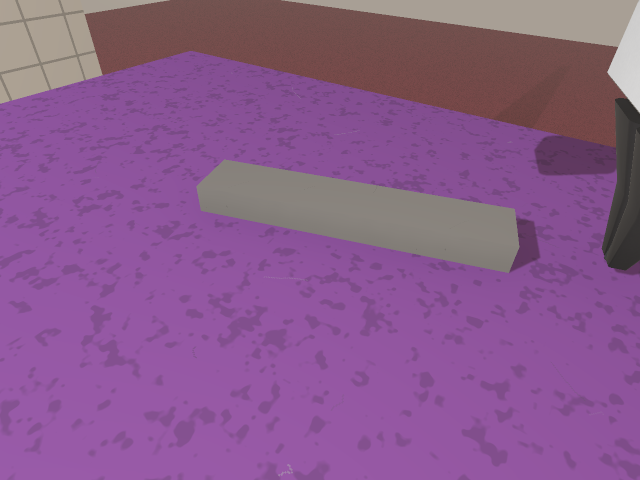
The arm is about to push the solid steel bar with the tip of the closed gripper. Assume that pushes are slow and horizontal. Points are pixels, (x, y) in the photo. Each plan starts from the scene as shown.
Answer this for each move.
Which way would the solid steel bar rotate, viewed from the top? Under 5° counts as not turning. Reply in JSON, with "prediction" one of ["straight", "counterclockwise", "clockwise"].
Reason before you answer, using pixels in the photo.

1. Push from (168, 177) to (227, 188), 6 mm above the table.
Center of mass: (350, 209)
The line of the push goes through the center of mass.
That leaves almost no lever to turn it.
Answer: {"prediction": "straight"}

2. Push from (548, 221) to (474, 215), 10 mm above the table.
Center of mass: (350, 209)
The line of the push goes through the center of mass.
That leaves almost no lever to turn it.
Answer: {"prediction": "straight"}

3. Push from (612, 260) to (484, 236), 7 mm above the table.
Center of mass: (350, 209)
Looking along the push, its line passes 1 mm left of the center of mass.
That leaves almost no lever to turn it.
Answer: {"prediction": "straight"}

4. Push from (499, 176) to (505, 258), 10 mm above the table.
Center of mass: (350, 209)
Looking along the push, its line passes 71 mm left of the center of mass.
Pushing on the left turns it clockwise.
Answer: {"prediction": "clockwise"}

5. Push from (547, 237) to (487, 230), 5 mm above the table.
Center of mass: (350, 209)
Looking along the push, its line passes 1 mm left of the center of mass.
That leaves almost no lever to turn it.
Answer: {"prediction": "straight"}
